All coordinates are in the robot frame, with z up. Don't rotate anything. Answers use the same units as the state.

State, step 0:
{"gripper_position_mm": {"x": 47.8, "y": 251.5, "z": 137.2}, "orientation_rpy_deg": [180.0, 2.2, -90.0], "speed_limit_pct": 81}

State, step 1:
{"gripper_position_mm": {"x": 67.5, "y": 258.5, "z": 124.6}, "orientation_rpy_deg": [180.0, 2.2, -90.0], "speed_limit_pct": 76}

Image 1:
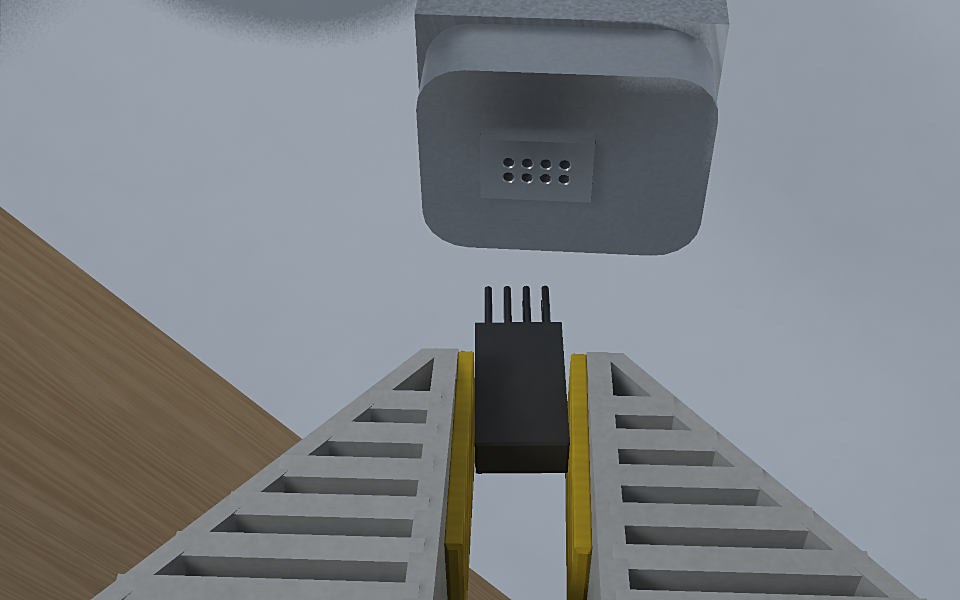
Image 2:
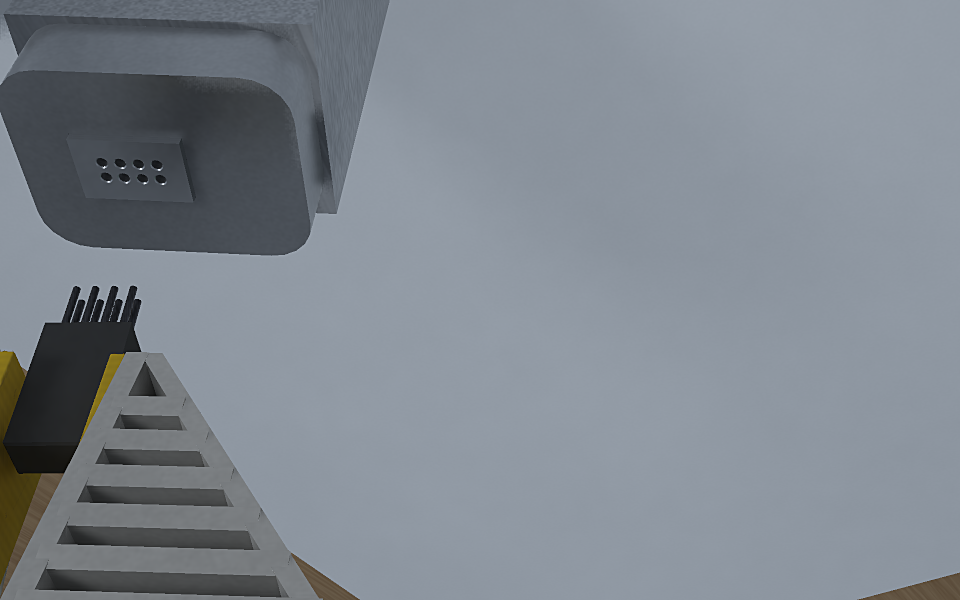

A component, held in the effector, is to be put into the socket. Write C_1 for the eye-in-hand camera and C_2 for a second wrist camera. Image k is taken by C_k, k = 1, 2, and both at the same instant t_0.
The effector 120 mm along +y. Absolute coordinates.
{"x": 67.5, "y": 378.5, "z": 124.6}

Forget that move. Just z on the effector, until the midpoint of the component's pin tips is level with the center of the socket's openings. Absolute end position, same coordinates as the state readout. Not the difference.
{"x": 67.5, "y": 258.5, "z": 111.3}

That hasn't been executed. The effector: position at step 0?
{"x": 47.8, "y": 251.5, "z": 137.2}
